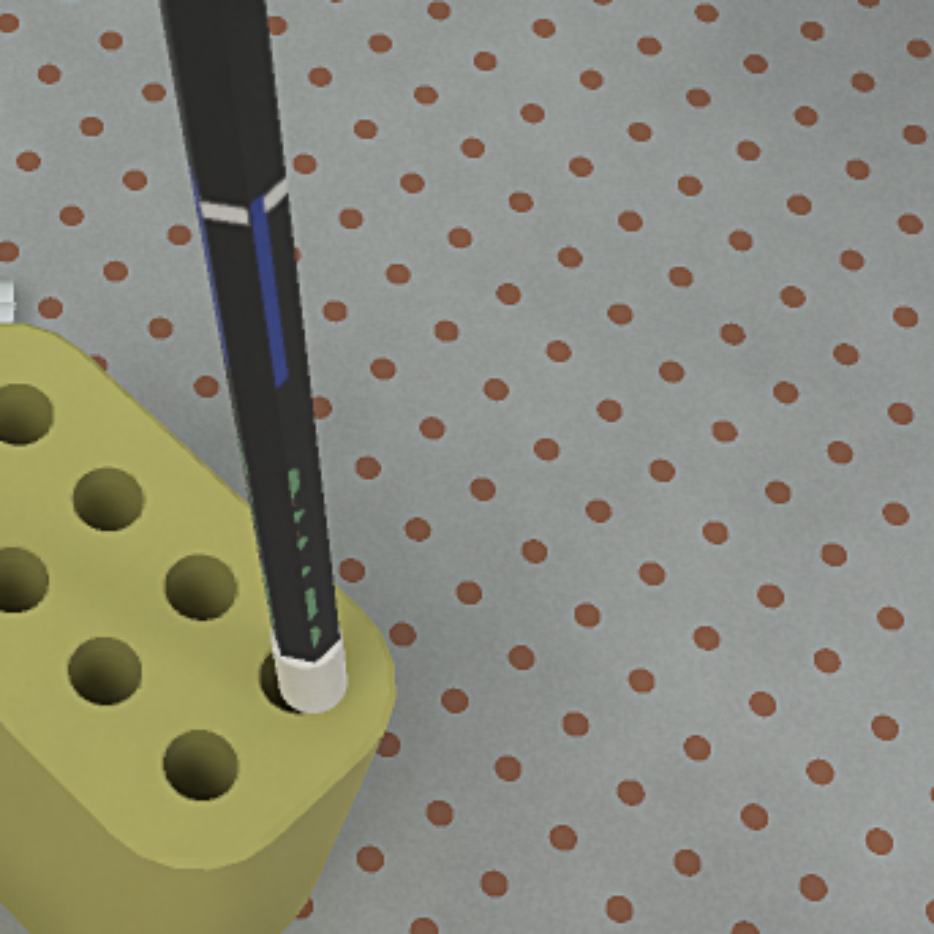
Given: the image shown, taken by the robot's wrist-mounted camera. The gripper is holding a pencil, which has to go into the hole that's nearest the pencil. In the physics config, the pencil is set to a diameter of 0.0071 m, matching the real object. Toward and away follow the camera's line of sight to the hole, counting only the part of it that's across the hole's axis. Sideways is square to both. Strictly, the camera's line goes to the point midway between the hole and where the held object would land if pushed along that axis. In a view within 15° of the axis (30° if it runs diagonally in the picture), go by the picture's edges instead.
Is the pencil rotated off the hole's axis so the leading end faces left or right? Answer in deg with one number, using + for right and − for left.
+10
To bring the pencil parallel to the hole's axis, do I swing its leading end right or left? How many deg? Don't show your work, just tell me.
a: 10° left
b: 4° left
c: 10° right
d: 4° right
a
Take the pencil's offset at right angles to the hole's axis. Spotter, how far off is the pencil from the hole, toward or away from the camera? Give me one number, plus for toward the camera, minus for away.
+1 mm
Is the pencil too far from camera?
No
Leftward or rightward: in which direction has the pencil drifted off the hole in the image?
Rightward
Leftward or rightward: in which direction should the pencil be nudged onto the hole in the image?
Leftward
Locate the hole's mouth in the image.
[296, 677]
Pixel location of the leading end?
[313, 685]
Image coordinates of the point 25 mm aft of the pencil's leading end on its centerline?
[299, 587]
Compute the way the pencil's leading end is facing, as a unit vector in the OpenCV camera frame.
[0.19, 0.43, 0.88]
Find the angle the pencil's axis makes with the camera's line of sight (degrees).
22°
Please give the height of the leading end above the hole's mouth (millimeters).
2 mm
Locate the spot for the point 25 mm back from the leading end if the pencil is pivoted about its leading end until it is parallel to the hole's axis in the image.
[348, 588]
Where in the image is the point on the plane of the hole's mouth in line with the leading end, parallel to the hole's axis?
[311, 691]
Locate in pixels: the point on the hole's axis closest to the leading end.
[298, 671]
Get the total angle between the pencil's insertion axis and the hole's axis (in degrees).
11°
